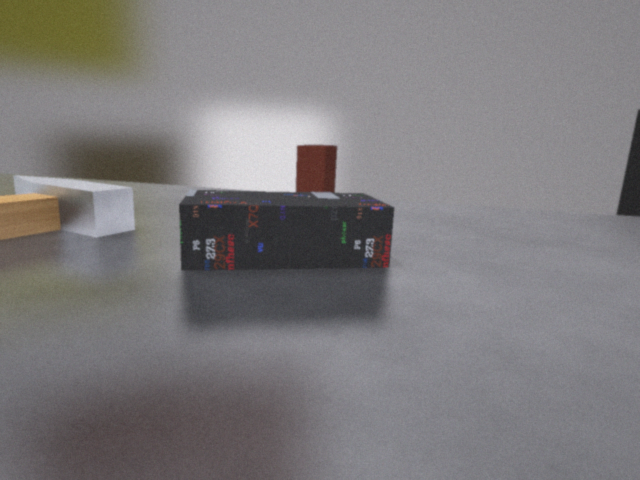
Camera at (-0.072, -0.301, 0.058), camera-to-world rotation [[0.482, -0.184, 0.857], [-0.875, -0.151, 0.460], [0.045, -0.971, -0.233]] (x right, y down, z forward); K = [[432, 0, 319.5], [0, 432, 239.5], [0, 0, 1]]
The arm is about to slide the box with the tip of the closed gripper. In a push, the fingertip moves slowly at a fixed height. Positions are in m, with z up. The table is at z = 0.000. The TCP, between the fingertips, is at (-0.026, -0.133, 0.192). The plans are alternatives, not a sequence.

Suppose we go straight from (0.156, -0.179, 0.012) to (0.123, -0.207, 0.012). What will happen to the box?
It slides, and turns clockwise by about 35° (seen from above).

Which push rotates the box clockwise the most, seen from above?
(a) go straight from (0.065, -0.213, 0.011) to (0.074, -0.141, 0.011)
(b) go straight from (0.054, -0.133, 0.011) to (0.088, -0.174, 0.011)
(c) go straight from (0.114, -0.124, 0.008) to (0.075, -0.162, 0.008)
(a)

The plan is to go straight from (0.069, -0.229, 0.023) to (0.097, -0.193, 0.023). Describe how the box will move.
It slides along with almost no turn.

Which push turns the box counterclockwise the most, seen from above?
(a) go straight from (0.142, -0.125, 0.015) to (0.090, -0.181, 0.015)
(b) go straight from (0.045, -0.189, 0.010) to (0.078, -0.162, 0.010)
(a)

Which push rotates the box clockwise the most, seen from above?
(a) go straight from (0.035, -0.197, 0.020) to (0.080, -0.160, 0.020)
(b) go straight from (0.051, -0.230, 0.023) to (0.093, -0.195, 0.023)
(a)
